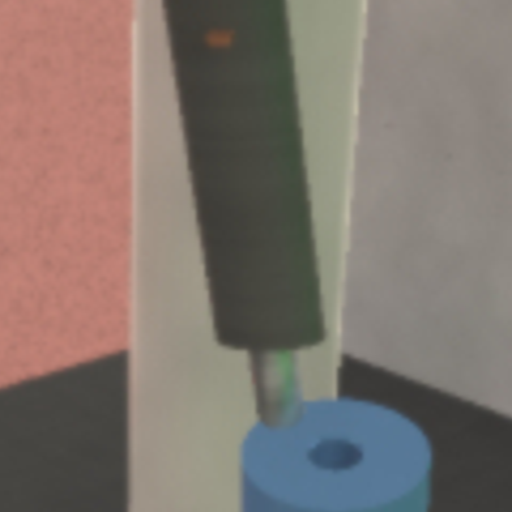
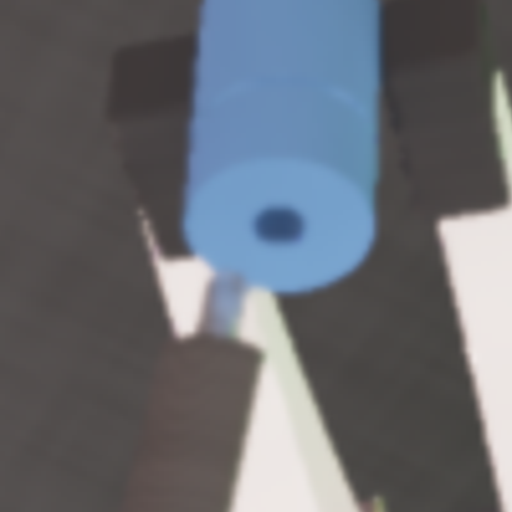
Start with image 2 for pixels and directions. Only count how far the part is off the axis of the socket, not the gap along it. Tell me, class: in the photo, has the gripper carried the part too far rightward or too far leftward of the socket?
It has carried it too far leftward.
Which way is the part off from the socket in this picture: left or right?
left
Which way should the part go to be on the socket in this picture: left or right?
right
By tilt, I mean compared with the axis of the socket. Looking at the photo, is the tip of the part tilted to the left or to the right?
To the right.
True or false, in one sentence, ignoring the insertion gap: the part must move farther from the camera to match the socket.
False, it must not move farther from the camera.
